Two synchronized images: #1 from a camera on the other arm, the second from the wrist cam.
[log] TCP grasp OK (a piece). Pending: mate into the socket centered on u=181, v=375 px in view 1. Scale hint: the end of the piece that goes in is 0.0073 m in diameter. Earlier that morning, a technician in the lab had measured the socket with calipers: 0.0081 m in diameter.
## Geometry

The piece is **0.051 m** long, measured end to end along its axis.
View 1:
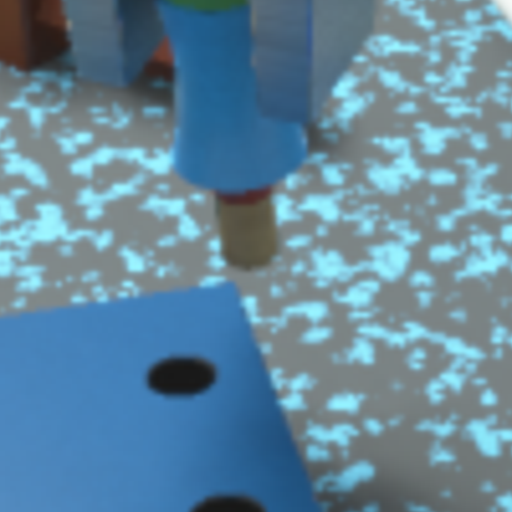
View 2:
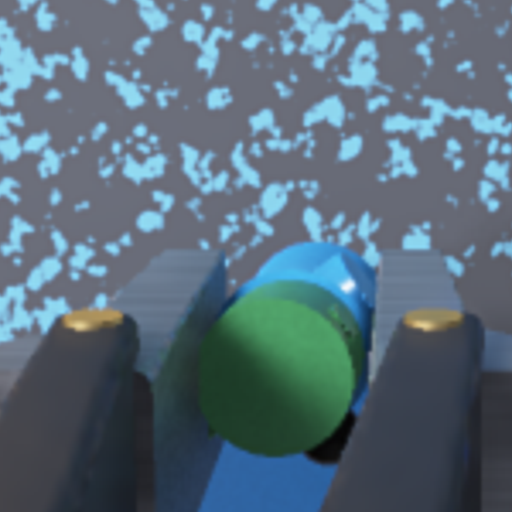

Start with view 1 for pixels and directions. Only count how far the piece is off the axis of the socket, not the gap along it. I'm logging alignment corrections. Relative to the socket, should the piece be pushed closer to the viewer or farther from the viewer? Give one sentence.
It should be pushed closer to the viewer.
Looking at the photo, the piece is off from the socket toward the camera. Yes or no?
No
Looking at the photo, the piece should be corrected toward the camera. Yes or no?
Yes
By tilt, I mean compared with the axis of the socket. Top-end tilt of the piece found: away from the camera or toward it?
The top end is tilted 3° toward the camera.
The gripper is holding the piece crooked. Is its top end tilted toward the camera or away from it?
toward
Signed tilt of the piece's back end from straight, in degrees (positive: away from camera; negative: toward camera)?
-3°
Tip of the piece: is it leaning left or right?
Right.
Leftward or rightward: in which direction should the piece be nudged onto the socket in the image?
Leftward
